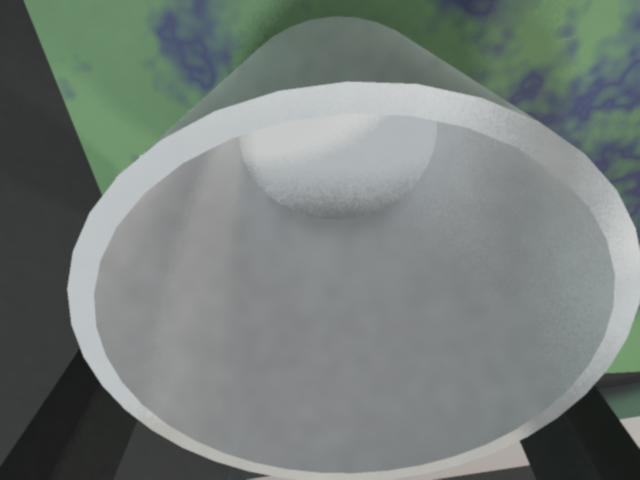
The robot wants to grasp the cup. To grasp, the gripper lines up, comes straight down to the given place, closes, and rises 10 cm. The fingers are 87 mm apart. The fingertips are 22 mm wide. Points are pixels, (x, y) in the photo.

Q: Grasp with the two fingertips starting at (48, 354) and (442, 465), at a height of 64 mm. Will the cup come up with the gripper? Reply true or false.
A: false
